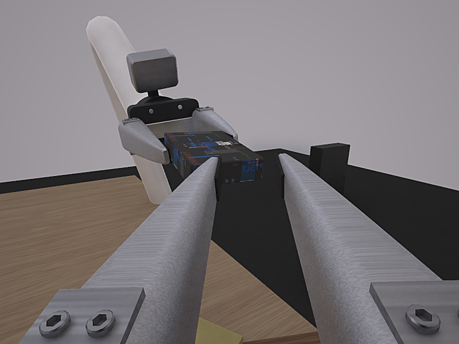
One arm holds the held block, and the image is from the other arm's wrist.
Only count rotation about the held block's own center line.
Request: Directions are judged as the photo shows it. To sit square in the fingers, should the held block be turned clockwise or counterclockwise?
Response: Counterclockwise
